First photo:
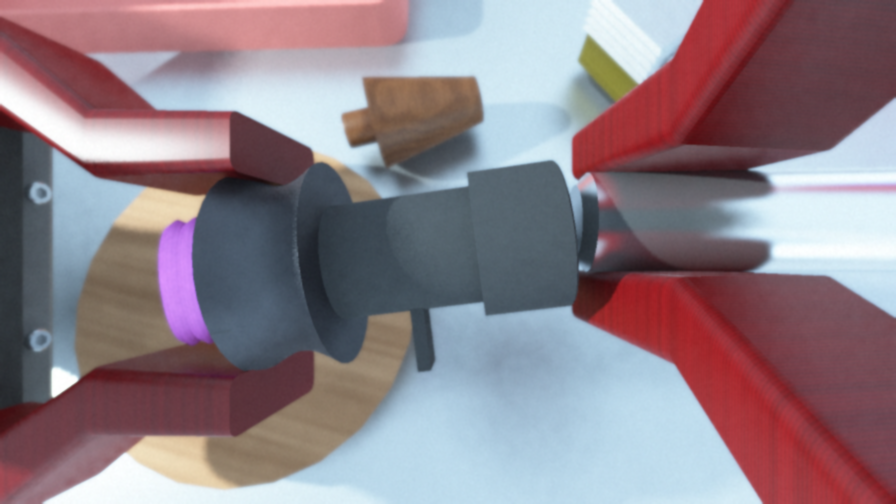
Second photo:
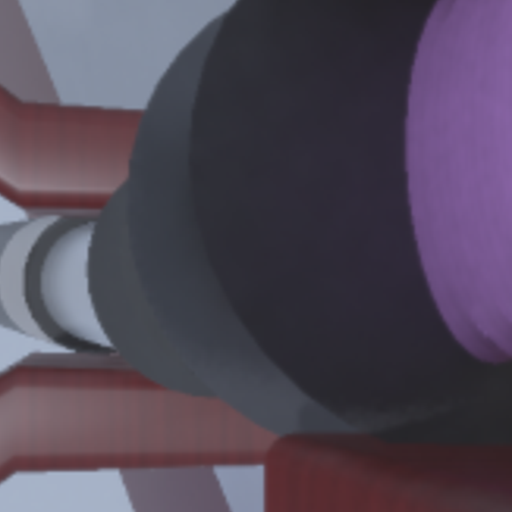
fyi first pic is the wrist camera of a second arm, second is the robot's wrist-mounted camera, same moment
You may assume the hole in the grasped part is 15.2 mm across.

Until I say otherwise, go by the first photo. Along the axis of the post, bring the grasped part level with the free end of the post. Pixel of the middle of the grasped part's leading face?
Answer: x=575, y=233

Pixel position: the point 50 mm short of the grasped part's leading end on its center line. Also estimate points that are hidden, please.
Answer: x=240, y=275

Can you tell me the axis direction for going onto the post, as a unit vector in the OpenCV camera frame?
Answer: [1.00, 0.00, -0.09]

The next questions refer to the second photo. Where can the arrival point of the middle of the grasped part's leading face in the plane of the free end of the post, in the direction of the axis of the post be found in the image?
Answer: x=202, y=272

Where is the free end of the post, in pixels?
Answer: x=218, y=292

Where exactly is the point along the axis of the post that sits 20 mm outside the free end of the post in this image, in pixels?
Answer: x=303, y=298

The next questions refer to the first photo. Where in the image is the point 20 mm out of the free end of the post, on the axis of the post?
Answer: x=441, y=223

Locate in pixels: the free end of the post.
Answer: x=573, y=222

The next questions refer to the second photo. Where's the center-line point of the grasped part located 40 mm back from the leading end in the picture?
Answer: x=422, y=190

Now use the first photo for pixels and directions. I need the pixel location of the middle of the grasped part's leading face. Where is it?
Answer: x=560, y=233

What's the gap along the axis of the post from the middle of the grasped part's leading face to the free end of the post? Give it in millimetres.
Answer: 2.3 mm

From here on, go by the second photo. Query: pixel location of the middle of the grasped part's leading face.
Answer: x=210, y=273

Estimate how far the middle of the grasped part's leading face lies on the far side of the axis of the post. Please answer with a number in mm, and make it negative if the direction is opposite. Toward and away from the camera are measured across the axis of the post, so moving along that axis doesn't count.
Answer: -1.5

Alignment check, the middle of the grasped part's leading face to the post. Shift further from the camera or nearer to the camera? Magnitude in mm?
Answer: further, 1.5 mm
